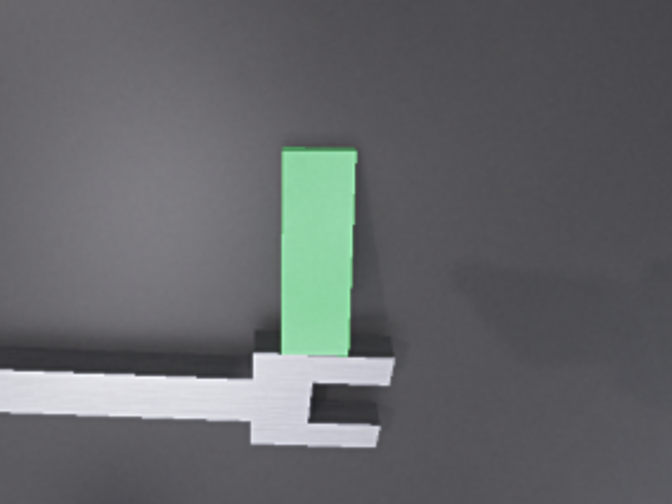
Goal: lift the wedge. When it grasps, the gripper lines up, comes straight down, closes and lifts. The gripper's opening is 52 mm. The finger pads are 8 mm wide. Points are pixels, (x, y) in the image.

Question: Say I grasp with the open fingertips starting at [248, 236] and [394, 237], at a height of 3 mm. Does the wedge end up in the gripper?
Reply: Yes.
